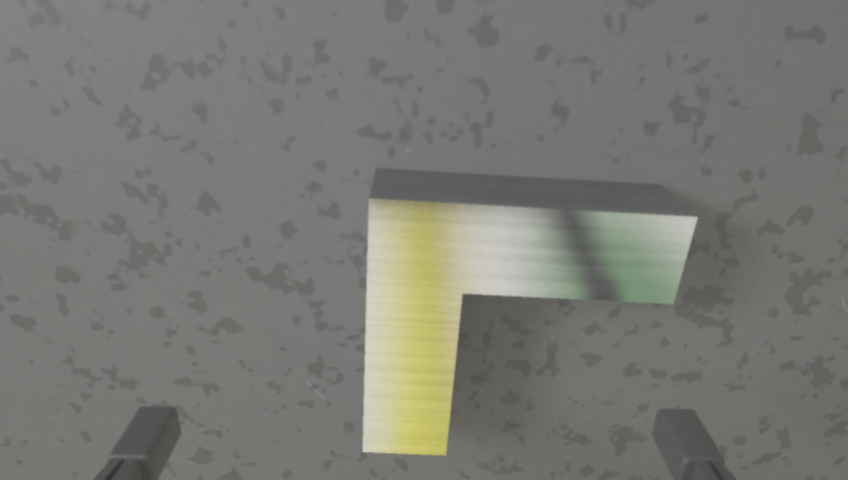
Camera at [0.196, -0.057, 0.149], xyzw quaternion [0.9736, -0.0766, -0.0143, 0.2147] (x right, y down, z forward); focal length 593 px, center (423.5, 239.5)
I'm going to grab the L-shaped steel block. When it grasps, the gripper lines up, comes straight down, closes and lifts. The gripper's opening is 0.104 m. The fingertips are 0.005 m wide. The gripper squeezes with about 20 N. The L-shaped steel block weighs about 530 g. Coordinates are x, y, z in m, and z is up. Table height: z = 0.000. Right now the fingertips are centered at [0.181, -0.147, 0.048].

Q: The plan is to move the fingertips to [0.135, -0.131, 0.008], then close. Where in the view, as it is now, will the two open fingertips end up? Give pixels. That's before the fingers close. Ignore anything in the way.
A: [53, 294] and [432, 296]

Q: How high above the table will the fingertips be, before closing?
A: 0.008 m

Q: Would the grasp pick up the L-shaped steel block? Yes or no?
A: No

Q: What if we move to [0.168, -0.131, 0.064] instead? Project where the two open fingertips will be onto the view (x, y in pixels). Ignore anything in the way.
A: [52, 426] and [612, 428]

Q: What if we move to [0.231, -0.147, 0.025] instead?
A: [407, 331] and [822, 333]
